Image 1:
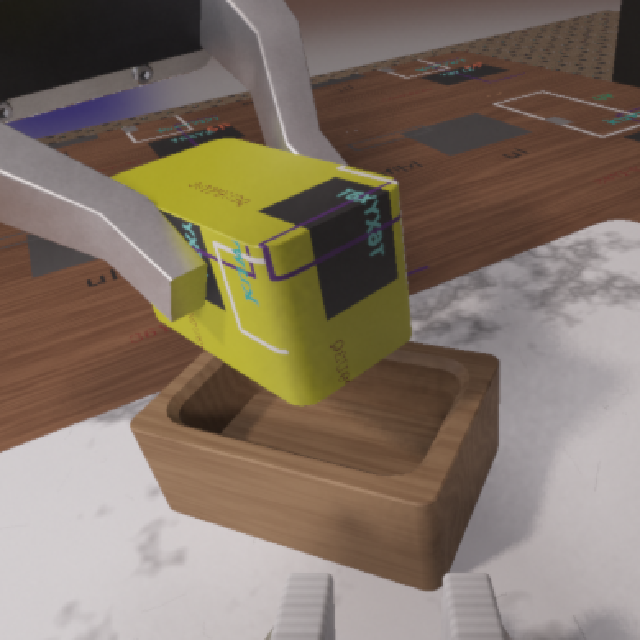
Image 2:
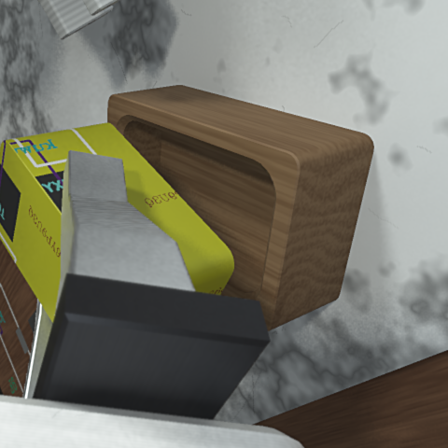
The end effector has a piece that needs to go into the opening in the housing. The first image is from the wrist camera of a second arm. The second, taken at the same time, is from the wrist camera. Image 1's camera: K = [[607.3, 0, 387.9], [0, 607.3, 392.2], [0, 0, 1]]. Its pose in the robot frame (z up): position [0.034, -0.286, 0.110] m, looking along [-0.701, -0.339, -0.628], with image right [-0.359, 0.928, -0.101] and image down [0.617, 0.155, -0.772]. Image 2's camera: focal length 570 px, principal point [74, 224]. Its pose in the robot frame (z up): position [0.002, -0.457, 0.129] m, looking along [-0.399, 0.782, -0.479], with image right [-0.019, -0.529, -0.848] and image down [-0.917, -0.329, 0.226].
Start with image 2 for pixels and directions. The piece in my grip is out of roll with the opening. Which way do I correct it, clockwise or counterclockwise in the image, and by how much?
Counterclockwise, by 21°.

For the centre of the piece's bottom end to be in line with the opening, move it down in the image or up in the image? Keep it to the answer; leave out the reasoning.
Up

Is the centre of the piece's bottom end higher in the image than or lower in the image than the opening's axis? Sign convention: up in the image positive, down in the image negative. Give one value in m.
-0.0037

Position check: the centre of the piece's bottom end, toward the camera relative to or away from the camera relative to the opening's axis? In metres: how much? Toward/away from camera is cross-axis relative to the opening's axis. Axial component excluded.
Toward, 0.0055 m

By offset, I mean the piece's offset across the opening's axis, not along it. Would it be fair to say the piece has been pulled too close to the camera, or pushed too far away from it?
pulled
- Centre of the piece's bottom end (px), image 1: [276, 323]
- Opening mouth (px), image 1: [316, 390]
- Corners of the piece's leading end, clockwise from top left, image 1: [149, 314], [258, 261], [421, 333], [304, 413]
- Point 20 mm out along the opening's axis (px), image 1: [299, 313]
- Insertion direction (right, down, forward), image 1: [0.10, 0.77, 0.63]
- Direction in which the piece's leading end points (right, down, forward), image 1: [0.10, 0.77, 0.63]
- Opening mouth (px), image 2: [179, 201]
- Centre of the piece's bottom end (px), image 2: [147, 224]
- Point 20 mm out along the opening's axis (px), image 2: [121, 217]
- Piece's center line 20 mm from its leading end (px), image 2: [81, 243]
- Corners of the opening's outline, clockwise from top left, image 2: [118, 117], [273, 175], [252, 304], [115, 219]
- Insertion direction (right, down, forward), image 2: [0.85, -0.23, 0.48]
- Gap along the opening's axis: 0.0164 m
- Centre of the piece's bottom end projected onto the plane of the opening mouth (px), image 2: [195, 211]
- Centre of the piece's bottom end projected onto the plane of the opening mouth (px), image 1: [292, 384]
